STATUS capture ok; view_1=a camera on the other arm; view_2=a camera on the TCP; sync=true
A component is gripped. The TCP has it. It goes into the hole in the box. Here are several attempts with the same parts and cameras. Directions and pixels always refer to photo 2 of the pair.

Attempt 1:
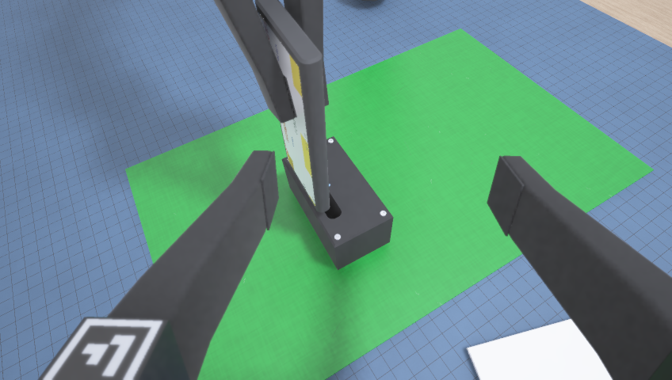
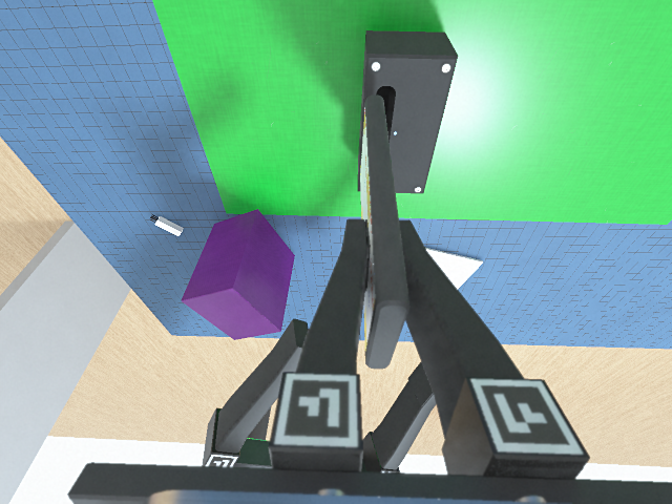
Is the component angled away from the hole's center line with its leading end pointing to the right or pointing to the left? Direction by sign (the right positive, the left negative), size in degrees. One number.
-1
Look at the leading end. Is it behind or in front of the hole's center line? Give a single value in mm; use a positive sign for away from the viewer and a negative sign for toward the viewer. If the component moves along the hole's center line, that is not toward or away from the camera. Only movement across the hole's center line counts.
-2.7
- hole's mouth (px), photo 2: x=381, y=132
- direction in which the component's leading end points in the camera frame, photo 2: [0.03, -0.78, 0.63]
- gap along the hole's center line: 12.3 mm

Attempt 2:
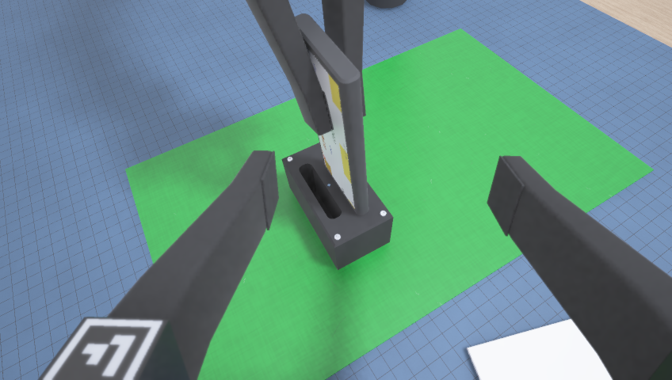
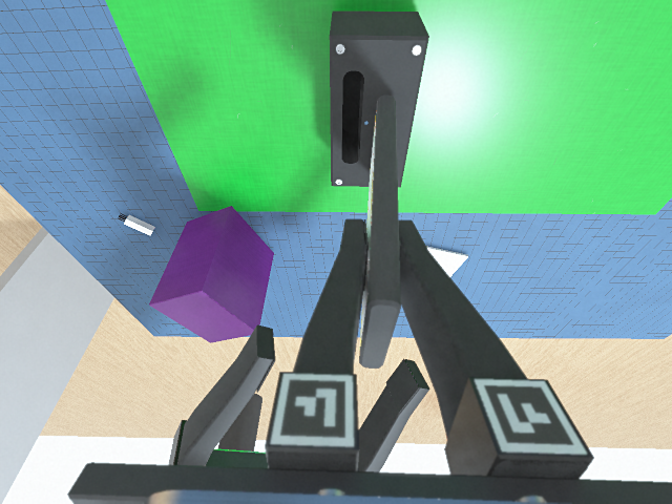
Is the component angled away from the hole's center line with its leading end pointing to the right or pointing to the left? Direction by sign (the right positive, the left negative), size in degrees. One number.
+4
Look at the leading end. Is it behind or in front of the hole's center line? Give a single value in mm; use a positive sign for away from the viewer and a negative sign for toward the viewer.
+11.9
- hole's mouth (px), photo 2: x=351, y=122
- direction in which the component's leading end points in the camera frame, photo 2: [0.10, -0.78, 0.62]
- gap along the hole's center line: 2.6 mm

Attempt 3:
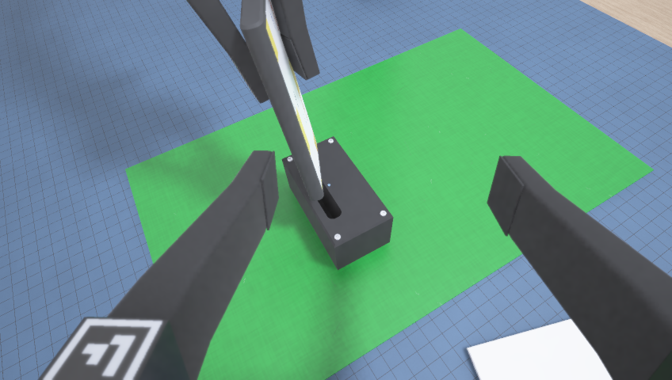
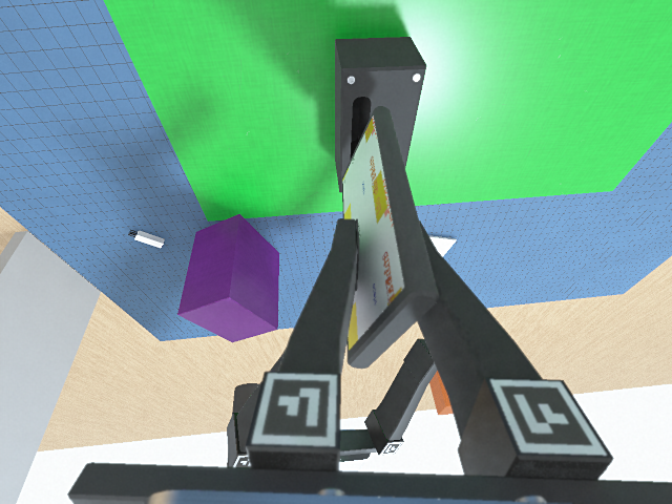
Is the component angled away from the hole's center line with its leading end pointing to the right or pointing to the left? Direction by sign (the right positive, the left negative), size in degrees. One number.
+3
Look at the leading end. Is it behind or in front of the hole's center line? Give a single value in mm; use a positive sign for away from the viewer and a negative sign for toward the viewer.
-5.0
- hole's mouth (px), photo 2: x=359, y=138
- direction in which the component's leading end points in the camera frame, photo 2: [0.00, -0.73, 0.68]
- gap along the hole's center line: 18.1 mm

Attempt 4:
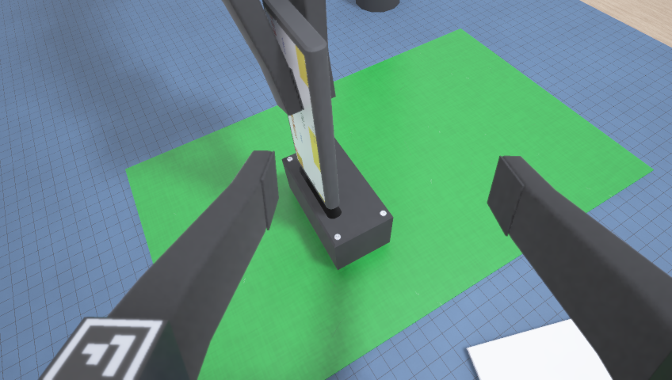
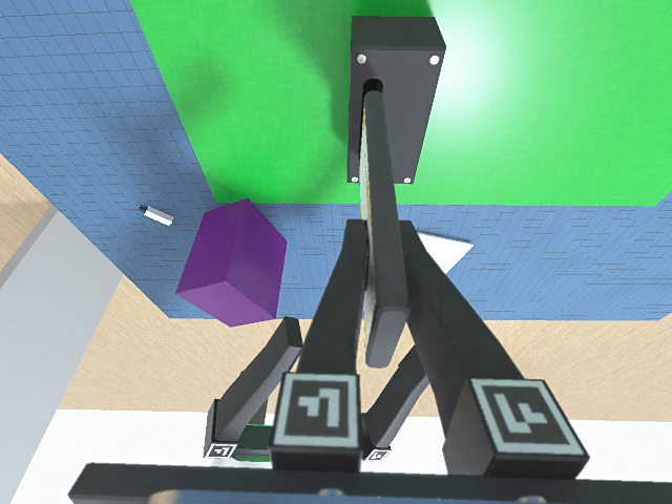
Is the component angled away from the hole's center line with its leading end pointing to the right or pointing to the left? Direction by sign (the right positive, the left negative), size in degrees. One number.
0
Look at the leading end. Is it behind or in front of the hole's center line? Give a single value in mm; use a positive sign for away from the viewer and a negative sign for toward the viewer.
-0.2
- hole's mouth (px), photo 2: x=369, y=125
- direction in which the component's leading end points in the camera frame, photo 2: [0.02, -0.80, 0.60]
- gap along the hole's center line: 11.6 mm

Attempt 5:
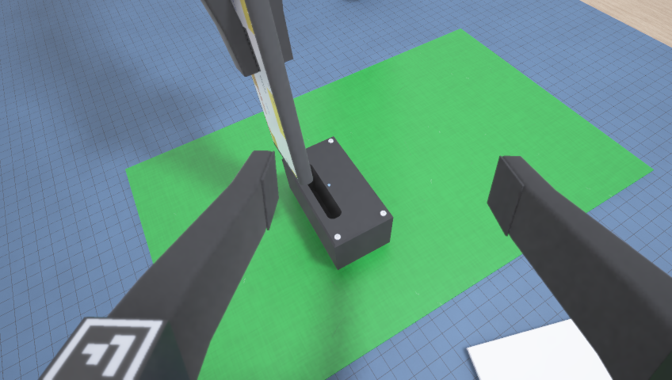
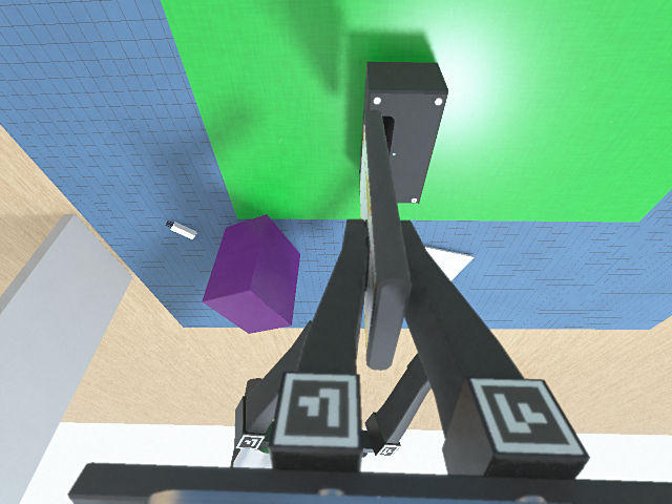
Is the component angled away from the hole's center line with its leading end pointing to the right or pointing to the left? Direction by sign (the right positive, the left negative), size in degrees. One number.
-1
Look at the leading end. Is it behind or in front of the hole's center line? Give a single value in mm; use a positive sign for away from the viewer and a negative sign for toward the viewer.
-18.1
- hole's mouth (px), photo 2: x=381, y=153
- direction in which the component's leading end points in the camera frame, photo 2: [0.03, -0.70, 0.72]
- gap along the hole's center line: 24.9 mm
